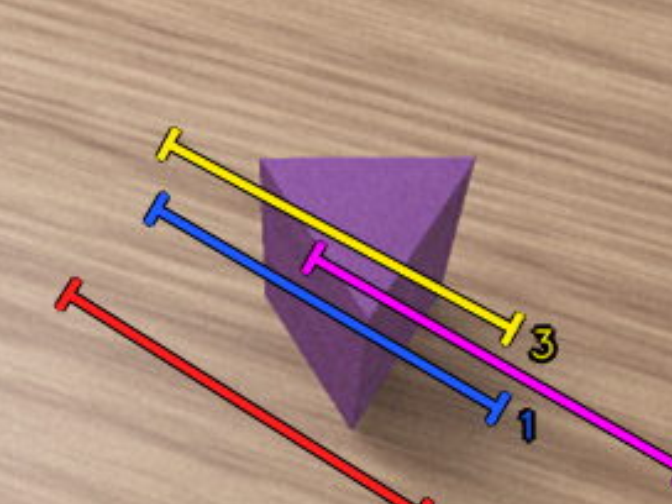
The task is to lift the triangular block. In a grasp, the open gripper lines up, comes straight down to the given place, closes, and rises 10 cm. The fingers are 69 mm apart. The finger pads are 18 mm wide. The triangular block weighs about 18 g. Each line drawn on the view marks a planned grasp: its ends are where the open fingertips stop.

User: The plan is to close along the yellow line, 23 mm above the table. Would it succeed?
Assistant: Yes
